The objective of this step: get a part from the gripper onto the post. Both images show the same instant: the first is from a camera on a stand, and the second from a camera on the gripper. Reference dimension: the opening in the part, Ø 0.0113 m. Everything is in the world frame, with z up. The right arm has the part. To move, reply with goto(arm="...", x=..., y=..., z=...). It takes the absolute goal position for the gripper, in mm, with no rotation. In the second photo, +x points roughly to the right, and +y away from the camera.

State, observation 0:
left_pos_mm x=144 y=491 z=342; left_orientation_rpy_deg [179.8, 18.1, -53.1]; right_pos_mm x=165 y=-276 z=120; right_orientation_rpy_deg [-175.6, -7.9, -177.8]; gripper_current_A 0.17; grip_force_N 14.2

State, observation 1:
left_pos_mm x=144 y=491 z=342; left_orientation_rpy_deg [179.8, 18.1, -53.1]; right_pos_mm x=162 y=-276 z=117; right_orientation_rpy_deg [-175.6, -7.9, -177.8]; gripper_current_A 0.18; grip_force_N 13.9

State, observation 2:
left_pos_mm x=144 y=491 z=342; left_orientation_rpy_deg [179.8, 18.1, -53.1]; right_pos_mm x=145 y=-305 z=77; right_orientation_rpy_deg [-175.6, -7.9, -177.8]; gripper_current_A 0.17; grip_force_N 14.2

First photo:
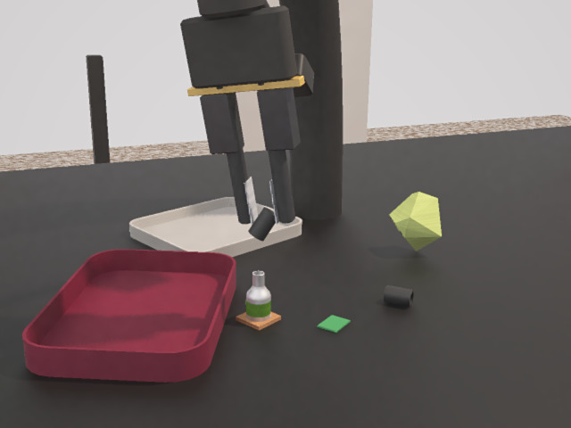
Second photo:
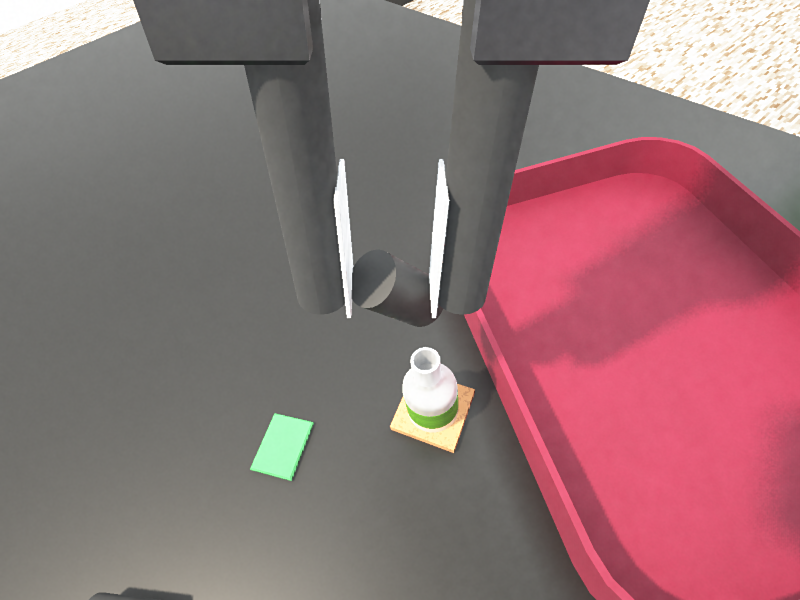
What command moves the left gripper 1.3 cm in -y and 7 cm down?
goto(arm="left", x=144, y=478, z=272)
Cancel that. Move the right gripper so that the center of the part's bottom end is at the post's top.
goto(arm="right", x=143, y=-306, z=44)
